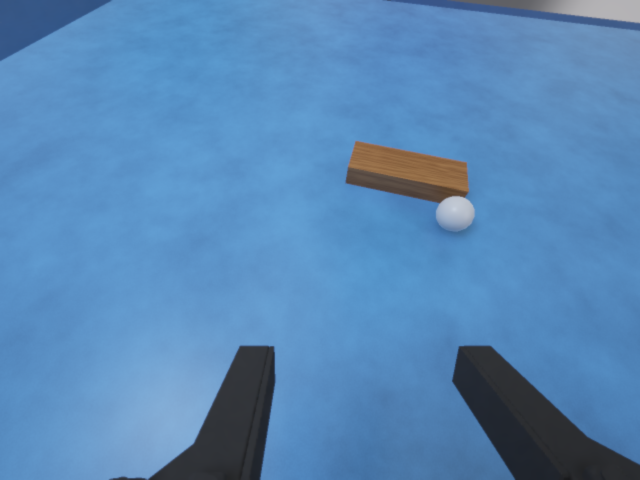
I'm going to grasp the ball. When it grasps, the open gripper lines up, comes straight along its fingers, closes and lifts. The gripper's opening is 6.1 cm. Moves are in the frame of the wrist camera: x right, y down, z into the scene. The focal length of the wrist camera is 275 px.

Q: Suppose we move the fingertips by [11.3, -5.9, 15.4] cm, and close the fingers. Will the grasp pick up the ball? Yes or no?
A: No

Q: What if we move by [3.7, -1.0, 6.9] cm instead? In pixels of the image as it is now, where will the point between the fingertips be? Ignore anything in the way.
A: [409, 294]

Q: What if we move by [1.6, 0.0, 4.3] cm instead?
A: [384, 324]

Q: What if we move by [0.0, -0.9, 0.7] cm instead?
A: [362, 331]

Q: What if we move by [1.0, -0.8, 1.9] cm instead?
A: [382, 324]

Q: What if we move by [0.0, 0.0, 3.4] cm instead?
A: [353, 330]

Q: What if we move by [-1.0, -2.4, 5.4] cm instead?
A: [330, 273]

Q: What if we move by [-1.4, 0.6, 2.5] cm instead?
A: [324, 352]

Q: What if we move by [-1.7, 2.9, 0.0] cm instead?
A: [317, 449]
